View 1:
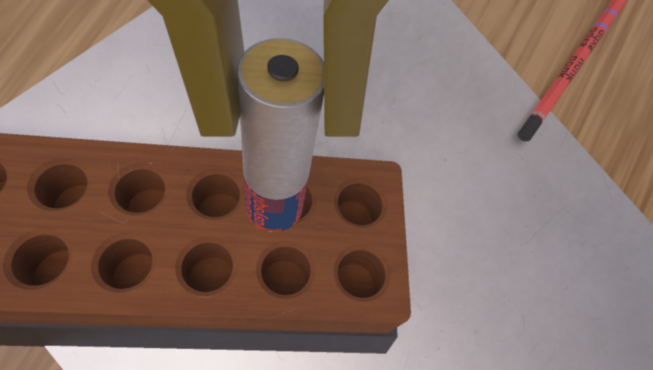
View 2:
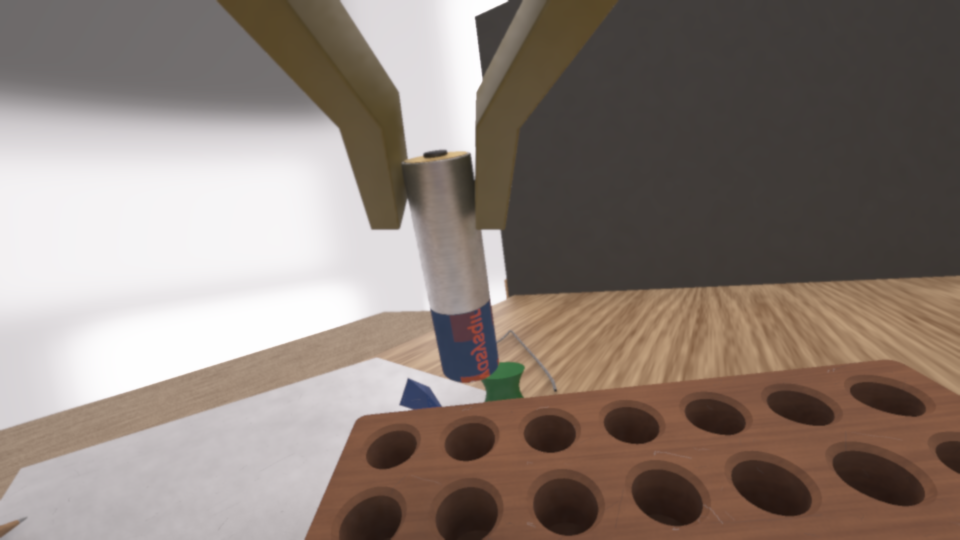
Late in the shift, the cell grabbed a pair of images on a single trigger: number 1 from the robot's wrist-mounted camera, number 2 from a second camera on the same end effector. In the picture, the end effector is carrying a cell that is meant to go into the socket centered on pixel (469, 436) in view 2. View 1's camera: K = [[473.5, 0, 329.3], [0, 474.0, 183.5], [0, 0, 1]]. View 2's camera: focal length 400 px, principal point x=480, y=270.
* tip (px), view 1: x=274, y=206
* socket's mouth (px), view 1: x=286, y=268
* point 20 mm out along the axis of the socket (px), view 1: x=289, y=253
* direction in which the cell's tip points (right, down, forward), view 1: [-0.13, 0.47, 0.88]
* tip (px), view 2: x=470, y=365
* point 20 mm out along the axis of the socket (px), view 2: x=461, y=392
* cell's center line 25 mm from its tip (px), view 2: x=459, y=295
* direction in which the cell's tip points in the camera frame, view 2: [0.13, 0.92, 0.38]
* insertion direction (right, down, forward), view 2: [0.13, 0.93, 0.34]
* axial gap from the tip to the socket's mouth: 37.5 mm
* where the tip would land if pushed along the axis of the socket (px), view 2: x=485, y=456
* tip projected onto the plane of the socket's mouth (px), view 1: x=271, y=243
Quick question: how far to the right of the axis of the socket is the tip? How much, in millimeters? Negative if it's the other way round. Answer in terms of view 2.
4.8
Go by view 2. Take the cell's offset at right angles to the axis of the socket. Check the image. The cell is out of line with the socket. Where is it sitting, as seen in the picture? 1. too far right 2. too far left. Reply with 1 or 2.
1
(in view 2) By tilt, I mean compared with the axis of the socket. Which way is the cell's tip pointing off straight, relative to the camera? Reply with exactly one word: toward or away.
away
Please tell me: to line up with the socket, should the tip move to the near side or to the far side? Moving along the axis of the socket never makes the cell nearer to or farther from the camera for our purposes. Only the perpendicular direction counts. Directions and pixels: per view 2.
far side
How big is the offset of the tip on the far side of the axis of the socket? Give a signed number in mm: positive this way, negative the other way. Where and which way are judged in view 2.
-10.9
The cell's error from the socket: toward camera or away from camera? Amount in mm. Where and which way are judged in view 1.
Away from camera, 9.6 mm.
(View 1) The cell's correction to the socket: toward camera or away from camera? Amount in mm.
Toward camera, 9.6 mm.
